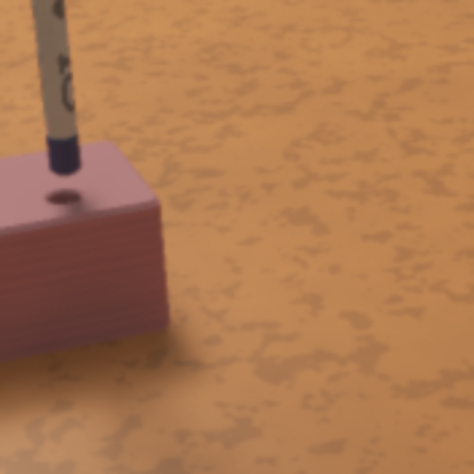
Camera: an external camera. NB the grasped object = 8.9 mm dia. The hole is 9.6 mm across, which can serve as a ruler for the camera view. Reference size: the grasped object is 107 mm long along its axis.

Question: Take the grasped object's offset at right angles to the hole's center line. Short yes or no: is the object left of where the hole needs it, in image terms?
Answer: No

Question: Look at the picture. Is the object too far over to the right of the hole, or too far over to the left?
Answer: right

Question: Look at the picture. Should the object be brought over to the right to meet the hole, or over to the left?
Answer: left
